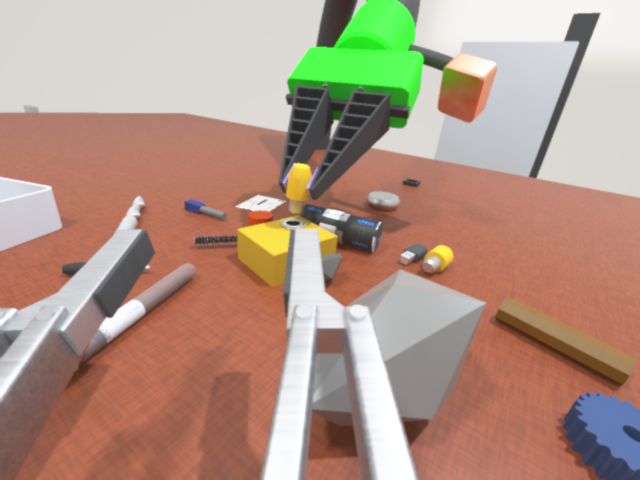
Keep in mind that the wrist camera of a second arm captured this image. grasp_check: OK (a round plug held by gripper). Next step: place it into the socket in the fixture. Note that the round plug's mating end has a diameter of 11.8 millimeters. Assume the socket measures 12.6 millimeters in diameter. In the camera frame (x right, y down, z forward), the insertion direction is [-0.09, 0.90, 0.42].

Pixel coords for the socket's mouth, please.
(293, 223)
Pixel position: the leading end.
(295, 211)
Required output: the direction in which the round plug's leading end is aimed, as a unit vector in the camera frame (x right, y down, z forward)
[-0.16, 0.86, 0.48]
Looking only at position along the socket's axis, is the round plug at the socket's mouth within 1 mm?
No
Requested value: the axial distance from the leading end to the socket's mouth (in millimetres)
10.2 mm
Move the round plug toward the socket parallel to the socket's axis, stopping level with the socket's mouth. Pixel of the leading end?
(294, 223)
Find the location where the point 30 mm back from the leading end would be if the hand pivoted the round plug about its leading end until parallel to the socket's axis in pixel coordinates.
(297, 176)
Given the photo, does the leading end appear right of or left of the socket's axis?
Right
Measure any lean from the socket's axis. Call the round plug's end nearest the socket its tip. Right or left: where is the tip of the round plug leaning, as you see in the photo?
left
